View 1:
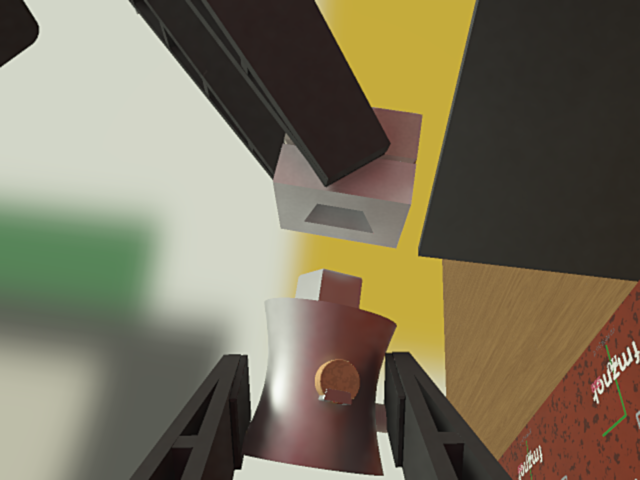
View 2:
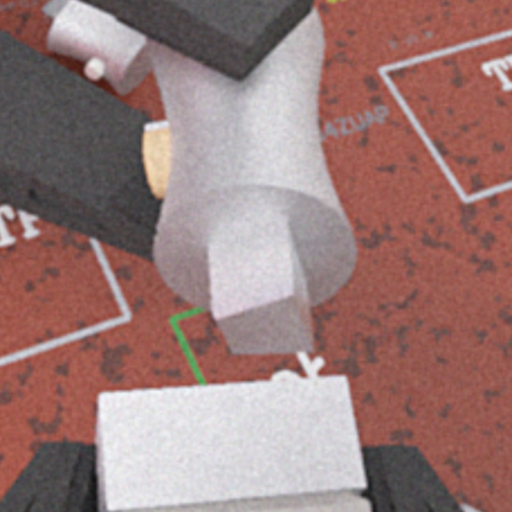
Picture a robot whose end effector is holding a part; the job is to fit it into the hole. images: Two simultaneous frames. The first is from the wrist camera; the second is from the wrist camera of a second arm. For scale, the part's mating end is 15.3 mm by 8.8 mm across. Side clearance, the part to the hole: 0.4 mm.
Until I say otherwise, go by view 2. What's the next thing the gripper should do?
Swing the part's back end 3° left and 3° to the near side, pivoting on its tip. Twist it 19° counterclockwise, as seen from its back end. Move the part 7.1 mm left and 2.9 mm to the near side. Then push it straight in.
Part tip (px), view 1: [336, 277]
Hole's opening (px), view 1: [339, 217]
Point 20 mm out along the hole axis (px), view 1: [322, 302]
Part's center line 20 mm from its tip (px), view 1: [323, 367]
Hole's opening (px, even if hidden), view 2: [206, 437]
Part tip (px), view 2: [263, 331]
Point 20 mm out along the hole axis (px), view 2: [184, 253]
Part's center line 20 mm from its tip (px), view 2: [248, 172]
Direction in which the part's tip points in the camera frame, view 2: [0.07, 0.84, -0.54]
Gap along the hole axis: 11.2 mm
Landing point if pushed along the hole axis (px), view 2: [279, 435]
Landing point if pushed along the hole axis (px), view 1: [344, 233]
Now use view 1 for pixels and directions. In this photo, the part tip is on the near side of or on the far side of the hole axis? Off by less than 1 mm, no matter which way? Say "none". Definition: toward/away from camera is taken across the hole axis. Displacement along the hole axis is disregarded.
Far side
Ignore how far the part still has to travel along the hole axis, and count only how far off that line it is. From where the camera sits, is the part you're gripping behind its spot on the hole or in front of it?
Behind
